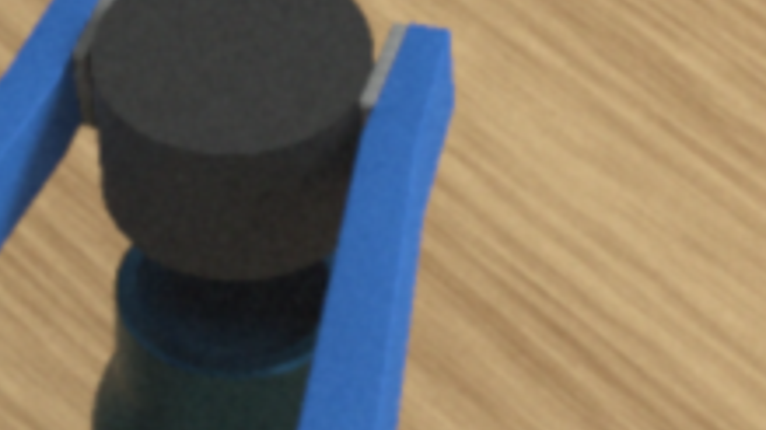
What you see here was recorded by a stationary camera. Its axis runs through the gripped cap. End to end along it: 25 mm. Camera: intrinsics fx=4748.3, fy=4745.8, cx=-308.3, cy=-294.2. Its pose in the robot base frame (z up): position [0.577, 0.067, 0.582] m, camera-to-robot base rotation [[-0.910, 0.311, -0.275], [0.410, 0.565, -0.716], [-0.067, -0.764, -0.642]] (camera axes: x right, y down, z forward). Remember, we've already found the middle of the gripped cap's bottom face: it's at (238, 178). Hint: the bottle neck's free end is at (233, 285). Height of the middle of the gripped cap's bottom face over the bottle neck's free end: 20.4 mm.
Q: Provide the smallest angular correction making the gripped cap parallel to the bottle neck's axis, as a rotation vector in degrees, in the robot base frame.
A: [0, -3, 0]
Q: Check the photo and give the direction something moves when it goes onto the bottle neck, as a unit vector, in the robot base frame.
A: [0.00, 0.00, -1.00]
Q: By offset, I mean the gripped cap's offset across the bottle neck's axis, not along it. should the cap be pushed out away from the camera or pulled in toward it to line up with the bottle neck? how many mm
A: pulled in toward the camera, 1.6 mm
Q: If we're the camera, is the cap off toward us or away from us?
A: away from us
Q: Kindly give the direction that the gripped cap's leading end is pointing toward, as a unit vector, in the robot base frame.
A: [-0.05, 0.00, -1.00]
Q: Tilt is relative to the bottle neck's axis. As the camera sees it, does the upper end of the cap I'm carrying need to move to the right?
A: Yes
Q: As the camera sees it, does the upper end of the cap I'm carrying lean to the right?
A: No
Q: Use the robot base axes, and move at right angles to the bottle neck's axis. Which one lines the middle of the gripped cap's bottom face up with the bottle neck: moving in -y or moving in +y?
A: +y
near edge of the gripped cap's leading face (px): (237, 281)
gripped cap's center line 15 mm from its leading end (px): (234, 103)
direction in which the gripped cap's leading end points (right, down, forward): [0.11, 0.75, 0.65]
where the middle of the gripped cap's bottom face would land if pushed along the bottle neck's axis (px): (237, 277)
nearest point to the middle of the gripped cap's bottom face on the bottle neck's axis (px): (234, 186)
